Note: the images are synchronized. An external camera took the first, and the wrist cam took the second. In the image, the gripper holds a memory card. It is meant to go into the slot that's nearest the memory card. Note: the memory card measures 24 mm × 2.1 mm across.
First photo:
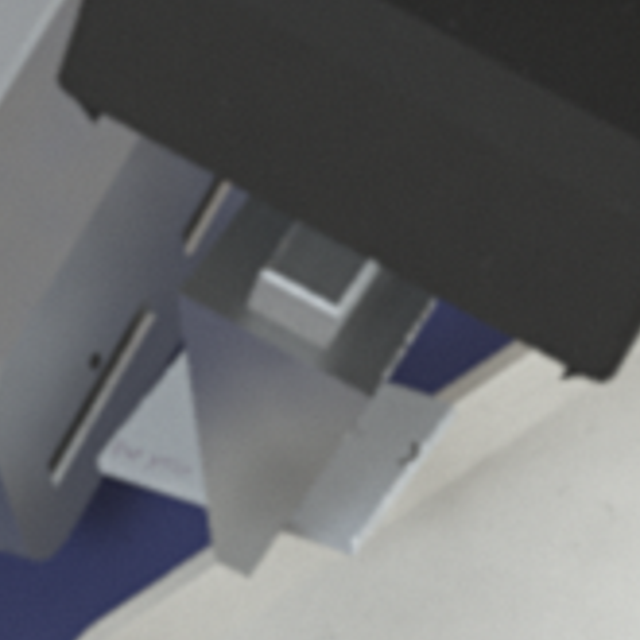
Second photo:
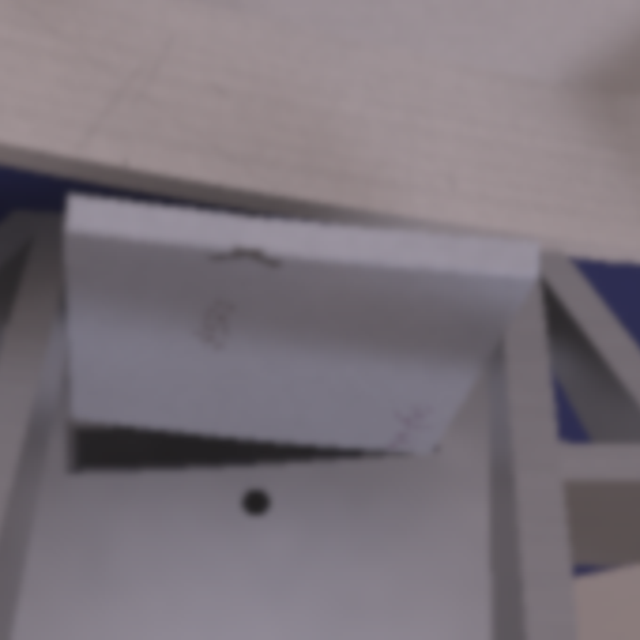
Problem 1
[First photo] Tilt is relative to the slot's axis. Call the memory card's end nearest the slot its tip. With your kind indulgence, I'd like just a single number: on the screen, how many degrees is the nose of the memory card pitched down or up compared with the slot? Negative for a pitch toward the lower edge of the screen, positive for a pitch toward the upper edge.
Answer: +4°

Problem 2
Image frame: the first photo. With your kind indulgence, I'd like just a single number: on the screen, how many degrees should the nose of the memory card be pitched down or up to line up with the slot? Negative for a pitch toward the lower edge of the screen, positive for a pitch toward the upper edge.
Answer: -4°

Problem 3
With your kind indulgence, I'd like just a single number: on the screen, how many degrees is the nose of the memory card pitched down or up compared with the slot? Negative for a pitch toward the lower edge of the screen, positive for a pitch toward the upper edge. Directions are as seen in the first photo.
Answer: +4°

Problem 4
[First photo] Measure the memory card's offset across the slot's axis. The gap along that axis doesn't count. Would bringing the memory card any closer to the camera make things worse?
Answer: Yes

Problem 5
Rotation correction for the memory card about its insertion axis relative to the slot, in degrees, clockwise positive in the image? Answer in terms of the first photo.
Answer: -9
